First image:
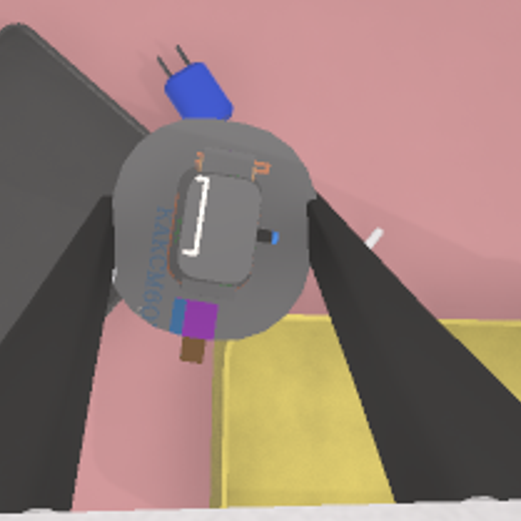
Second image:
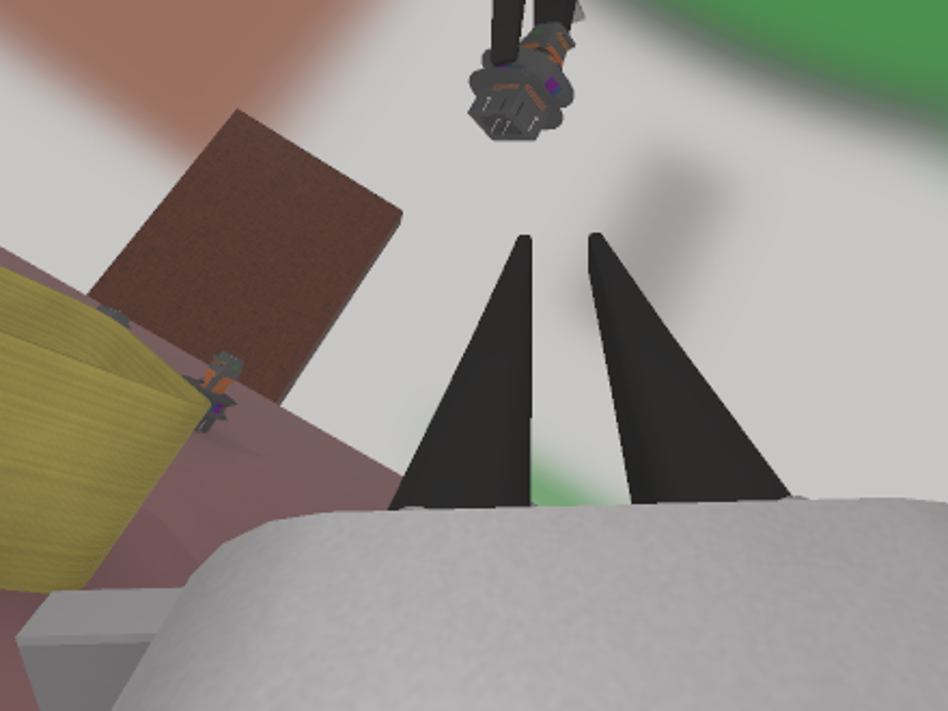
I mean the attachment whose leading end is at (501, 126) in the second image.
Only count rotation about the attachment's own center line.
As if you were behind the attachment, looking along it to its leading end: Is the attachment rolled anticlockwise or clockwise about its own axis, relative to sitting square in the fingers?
clockwise
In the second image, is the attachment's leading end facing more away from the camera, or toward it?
toward
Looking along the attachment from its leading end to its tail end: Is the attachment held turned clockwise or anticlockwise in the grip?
anticlockwise
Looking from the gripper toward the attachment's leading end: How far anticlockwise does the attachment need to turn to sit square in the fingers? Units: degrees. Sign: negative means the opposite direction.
10
